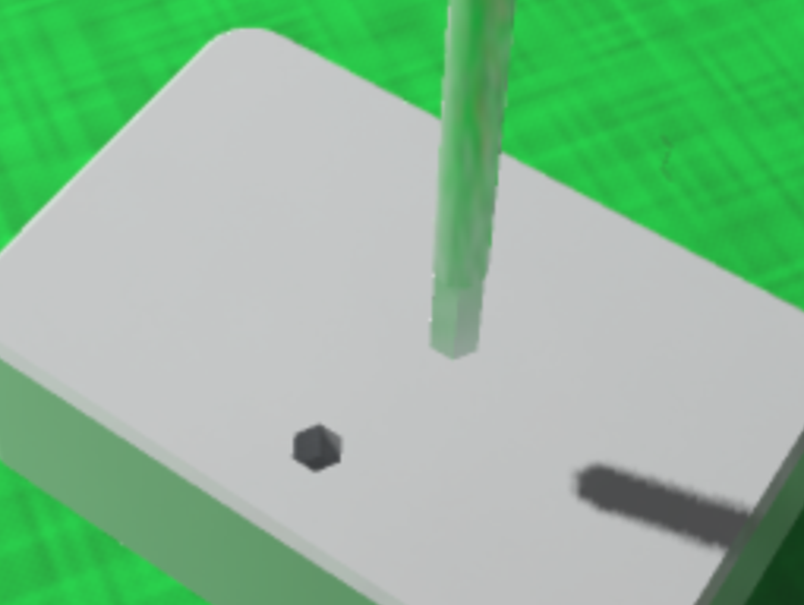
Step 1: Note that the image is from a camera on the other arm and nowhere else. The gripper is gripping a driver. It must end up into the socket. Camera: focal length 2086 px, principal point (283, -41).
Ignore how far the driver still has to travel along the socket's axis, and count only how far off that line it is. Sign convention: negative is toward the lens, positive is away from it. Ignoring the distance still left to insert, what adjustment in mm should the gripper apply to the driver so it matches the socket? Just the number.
-2
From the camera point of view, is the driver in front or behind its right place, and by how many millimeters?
Behind, 2 mm
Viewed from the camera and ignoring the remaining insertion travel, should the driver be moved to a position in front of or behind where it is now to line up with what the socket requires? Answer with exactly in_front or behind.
in_front
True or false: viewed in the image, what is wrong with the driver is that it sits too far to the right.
True
